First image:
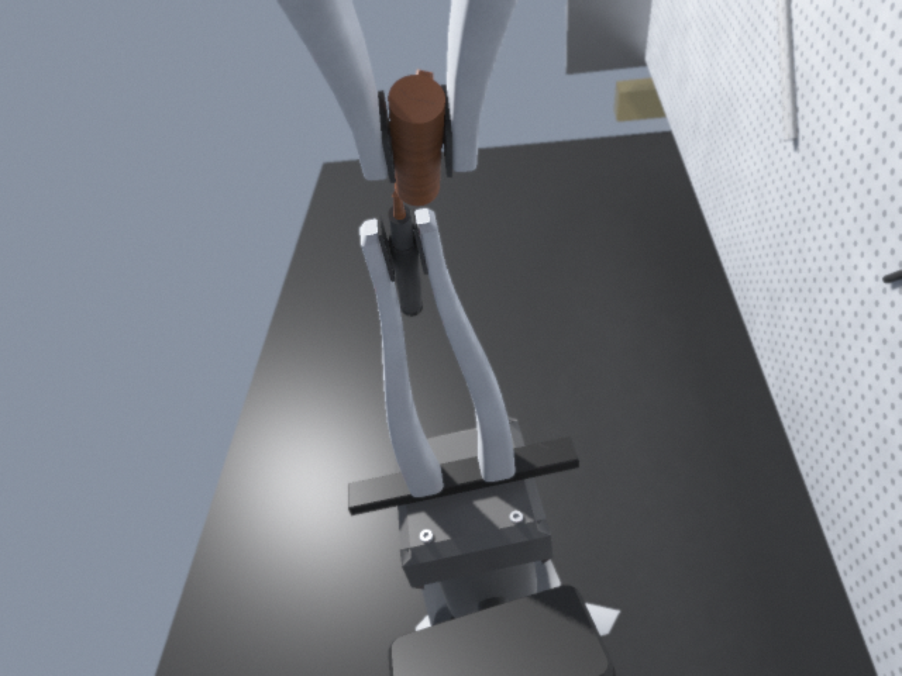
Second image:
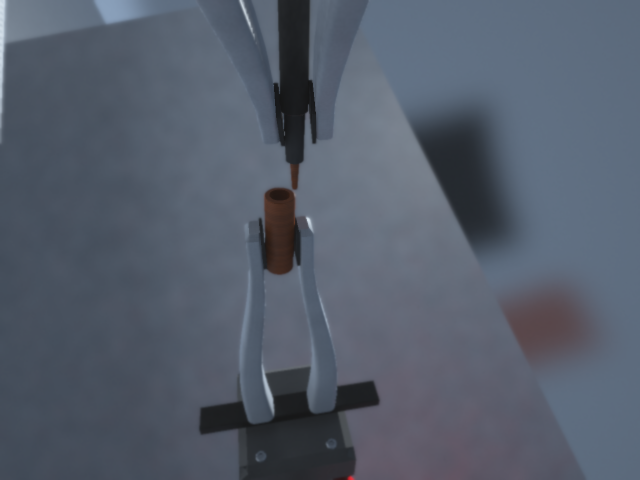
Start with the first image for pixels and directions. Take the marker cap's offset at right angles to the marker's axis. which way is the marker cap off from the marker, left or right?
right
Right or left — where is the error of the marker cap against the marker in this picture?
Right
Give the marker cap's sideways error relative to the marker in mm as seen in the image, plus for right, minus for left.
+5 mm
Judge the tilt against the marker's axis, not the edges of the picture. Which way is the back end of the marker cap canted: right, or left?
It's canted right.
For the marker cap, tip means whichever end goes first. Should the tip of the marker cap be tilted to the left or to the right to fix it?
The tip should be tilted to the right.
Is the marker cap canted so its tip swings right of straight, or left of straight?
Left
